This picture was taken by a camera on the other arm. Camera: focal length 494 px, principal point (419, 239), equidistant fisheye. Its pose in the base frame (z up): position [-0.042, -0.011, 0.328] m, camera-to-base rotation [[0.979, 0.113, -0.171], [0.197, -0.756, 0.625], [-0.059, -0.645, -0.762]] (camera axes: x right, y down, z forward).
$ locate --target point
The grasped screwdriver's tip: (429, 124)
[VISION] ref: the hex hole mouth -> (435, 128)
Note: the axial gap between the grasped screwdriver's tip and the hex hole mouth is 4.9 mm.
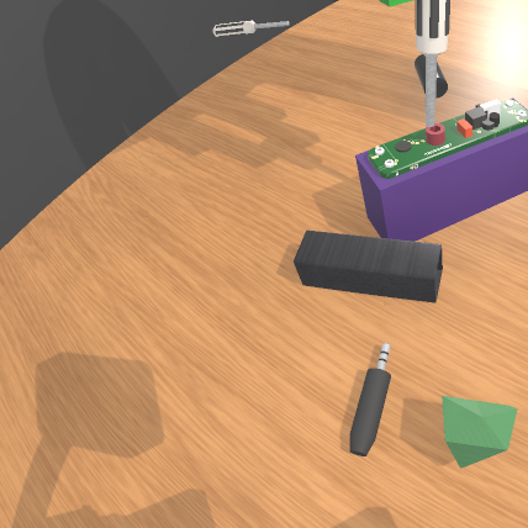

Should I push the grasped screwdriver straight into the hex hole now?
Not yet. Tilt the grasped screwdriver's tail end 4° left and 2° toward the camera, pivoting on its tip. Move the grasped screwdriver 2.3 mm right and 3.5 mm away from the camera. Then guide it straight in.

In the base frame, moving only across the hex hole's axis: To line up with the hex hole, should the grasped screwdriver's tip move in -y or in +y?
+y

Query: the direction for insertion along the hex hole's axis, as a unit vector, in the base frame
[0.00, 0.00, -1.00]

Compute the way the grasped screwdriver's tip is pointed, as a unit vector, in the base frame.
[-0.05, -0.05, -1.00]

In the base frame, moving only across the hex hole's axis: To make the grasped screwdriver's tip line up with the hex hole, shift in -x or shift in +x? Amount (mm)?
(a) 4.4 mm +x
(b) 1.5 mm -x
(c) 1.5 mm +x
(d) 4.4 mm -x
c

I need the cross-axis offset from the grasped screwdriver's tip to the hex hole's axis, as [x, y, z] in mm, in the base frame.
[1.5, 3.9, 0.0]

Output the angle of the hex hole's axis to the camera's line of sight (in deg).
53°

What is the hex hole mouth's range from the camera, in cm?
22.8 cm

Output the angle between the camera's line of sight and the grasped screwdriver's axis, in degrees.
56°

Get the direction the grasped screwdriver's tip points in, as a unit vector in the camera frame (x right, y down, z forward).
[-0.01, 0.68, 0.74]

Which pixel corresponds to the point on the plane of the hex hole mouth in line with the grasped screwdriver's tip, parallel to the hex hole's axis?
(430, 133)

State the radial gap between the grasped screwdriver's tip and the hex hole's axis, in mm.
4.2 mm
